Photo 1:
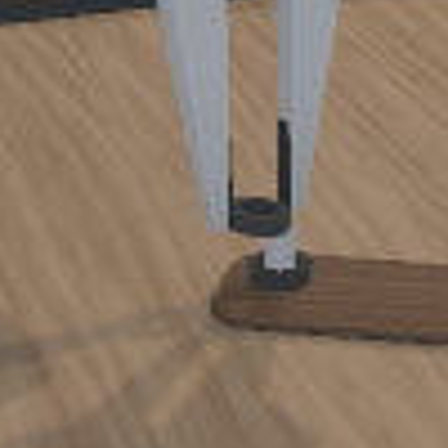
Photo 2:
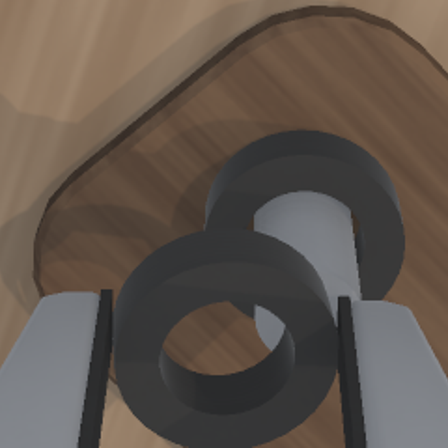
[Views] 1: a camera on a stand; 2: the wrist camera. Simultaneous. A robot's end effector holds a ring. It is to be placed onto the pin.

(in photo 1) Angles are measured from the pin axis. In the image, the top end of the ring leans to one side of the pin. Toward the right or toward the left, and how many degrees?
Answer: Toward the right, 7°

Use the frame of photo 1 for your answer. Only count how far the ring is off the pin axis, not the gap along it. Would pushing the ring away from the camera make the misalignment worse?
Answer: No

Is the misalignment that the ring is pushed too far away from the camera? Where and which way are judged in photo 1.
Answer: No

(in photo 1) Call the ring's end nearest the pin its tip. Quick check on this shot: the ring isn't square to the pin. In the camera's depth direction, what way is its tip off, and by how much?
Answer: Toward the camera, 2°

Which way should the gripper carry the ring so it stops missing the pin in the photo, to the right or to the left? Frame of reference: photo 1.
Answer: It should carry it to the right.

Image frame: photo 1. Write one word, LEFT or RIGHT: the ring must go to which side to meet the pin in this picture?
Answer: RIGHT
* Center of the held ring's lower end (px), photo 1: (257, 225)
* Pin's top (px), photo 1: (279, 223)
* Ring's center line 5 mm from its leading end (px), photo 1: (259, 209)
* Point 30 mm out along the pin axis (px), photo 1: (278, 123)
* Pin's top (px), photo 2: (309, 318)
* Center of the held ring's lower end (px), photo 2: (221, 320)
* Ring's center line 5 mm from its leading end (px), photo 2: (227, 357)
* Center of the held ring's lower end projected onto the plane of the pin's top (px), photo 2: (221, 312)
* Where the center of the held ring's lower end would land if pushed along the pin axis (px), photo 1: (257, 229)
